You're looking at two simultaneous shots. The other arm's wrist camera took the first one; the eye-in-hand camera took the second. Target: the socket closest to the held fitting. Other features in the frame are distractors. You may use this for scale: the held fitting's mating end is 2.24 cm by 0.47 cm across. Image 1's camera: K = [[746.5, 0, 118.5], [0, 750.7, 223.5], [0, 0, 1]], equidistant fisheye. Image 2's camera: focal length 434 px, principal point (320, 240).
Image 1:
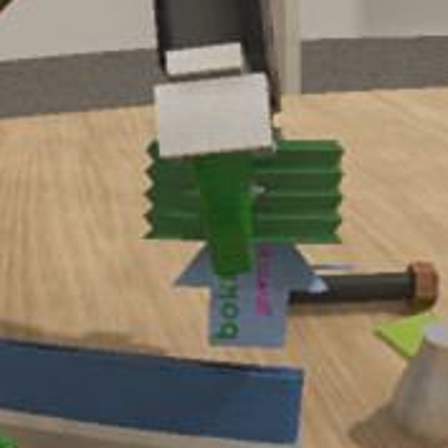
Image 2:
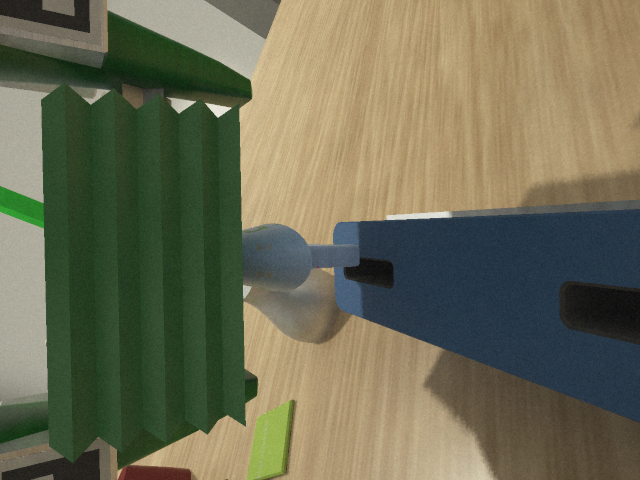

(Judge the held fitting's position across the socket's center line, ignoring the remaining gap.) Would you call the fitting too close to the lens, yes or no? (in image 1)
Yes

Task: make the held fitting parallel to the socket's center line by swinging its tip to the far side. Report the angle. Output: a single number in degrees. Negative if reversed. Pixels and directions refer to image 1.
-1

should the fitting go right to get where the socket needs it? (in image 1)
no

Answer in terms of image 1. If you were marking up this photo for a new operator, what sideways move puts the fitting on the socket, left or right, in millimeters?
Left, 1 mm

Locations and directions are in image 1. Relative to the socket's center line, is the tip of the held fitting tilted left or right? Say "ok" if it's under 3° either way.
ok

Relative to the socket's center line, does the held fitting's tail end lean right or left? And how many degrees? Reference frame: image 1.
Left, 2°

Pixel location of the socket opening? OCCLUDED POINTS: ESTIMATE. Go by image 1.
(241, 368)

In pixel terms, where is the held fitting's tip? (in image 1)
(246, 346)

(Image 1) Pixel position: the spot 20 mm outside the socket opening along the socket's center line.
(247, 300)

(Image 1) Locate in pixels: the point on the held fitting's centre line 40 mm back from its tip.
(251, 205)

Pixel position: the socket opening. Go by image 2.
(365, 270)

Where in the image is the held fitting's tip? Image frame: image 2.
(336, 254)

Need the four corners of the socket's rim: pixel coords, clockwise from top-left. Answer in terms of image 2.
(343, 256), (392, 262), (392, 287), (344, 277)

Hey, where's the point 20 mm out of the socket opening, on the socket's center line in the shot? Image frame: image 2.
(286, 277)

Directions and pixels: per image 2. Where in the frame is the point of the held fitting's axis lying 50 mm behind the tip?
(97, 263)

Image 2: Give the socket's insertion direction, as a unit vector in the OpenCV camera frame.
[0.92, -0.05, 0.40]

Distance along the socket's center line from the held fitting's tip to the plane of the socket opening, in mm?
7 mm

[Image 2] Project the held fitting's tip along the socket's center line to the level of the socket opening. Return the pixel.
(362, 252)

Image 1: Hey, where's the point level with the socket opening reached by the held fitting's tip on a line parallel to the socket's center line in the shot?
(244, 370)
